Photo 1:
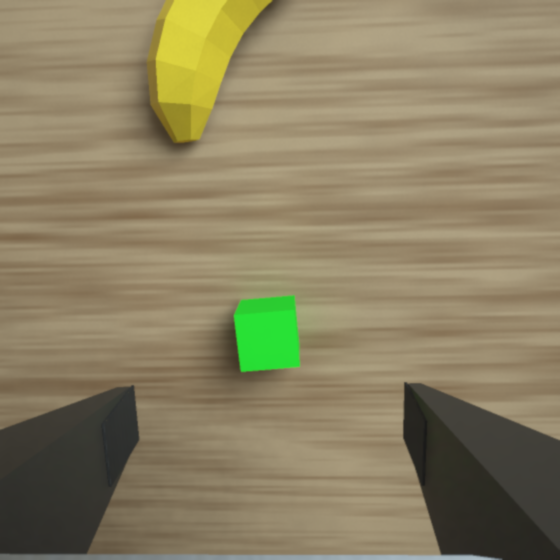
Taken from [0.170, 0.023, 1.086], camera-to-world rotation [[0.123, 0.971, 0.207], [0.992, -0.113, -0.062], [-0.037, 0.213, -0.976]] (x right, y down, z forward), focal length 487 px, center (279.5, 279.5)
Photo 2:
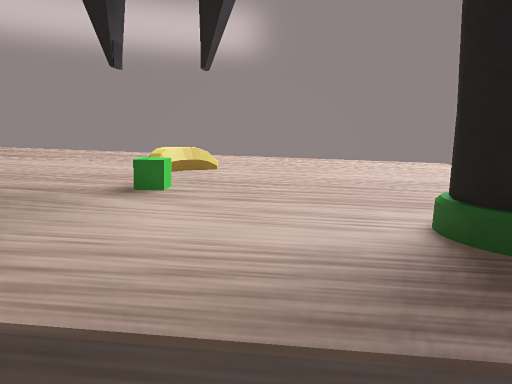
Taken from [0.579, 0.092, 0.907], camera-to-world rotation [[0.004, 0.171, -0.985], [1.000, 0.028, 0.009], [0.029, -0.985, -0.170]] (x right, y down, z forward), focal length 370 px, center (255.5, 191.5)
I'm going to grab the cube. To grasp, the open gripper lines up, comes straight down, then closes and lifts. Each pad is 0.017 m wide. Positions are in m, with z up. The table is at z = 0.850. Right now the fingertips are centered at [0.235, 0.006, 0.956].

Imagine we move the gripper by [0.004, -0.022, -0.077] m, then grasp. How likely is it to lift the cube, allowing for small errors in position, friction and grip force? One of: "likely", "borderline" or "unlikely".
unlikely

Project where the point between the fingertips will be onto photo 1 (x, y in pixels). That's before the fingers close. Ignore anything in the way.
[230, 341]

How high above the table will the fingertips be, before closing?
0.029 m
